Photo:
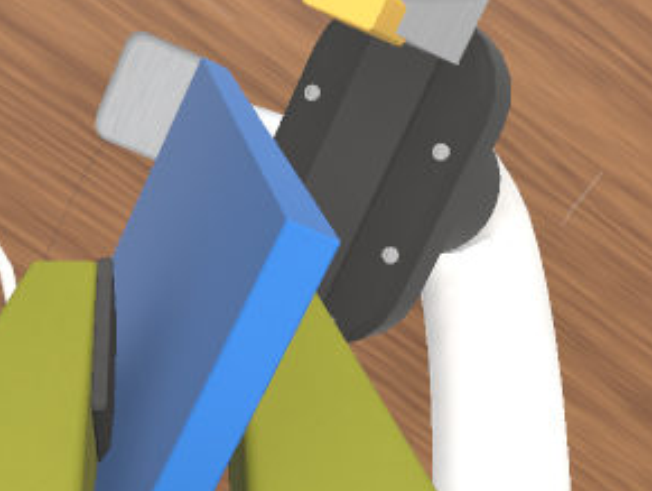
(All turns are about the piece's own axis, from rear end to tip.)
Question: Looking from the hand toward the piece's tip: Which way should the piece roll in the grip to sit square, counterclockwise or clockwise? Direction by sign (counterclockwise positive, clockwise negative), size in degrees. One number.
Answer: 24
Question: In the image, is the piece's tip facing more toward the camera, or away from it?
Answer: Away
